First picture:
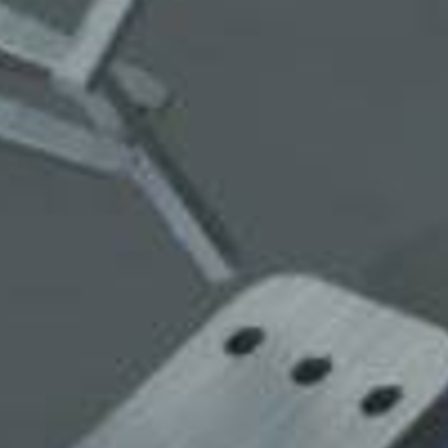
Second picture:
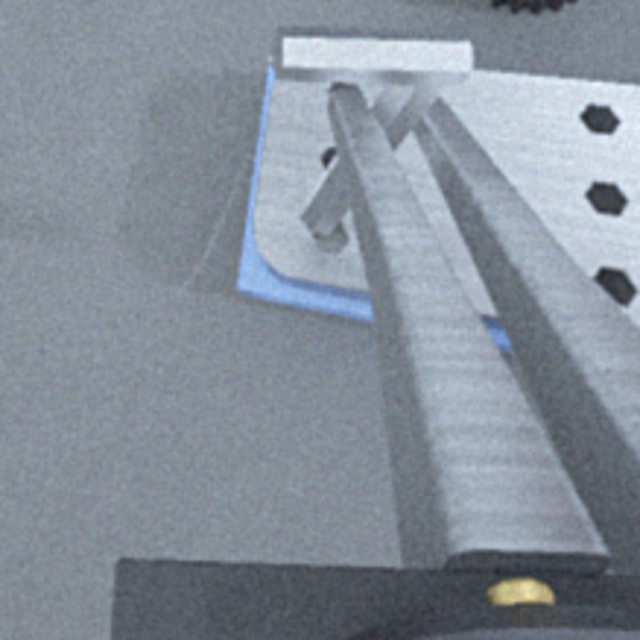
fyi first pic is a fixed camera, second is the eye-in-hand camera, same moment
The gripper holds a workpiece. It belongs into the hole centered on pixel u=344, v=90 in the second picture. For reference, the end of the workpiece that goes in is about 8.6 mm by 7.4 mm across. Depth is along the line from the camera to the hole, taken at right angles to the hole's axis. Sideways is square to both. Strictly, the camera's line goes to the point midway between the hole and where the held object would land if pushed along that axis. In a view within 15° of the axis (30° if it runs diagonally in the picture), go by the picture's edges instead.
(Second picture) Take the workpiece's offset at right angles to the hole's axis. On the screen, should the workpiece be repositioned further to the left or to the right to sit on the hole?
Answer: It should be repositioned further to the right.

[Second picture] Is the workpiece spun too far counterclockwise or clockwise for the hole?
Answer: Counterclockwise

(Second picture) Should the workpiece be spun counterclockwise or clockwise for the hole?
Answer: Clockwise

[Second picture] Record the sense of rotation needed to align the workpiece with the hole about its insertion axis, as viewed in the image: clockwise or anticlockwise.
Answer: clockwise

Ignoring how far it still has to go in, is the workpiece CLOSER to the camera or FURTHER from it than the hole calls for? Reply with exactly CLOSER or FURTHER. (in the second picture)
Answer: CLOSER

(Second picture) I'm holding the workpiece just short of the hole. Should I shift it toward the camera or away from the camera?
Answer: I should shift it away from the camera.

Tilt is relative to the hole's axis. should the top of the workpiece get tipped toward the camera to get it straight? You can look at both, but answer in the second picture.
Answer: yes

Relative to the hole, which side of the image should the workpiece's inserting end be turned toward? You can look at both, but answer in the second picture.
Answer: Right
